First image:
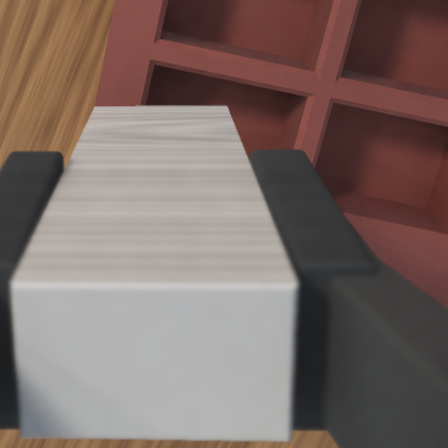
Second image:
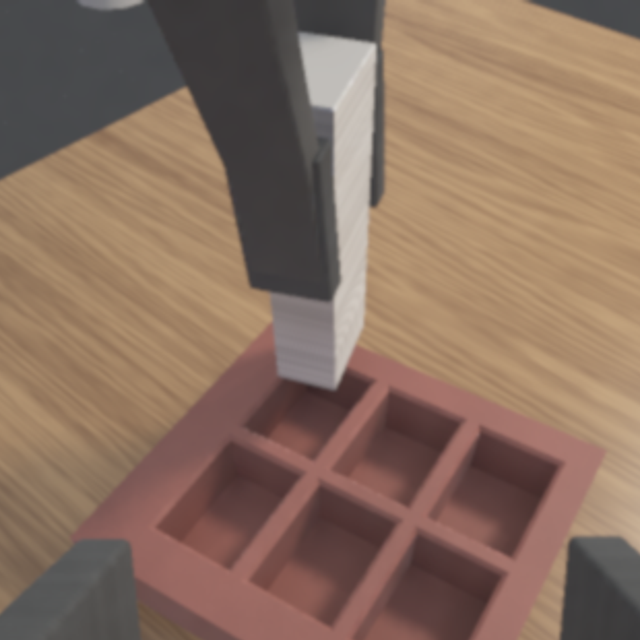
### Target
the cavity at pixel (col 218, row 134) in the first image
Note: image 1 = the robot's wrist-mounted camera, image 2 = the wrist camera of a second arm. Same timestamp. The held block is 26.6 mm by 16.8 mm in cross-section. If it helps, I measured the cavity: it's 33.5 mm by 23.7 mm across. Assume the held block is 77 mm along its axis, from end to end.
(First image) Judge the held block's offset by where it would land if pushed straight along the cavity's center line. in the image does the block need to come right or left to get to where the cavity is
right
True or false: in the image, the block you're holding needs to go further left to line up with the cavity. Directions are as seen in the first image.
False
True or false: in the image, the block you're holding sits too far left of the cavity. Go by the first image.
True
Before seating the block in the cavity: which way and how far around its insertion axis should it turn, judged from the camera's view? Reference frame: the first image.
clockwise 13°
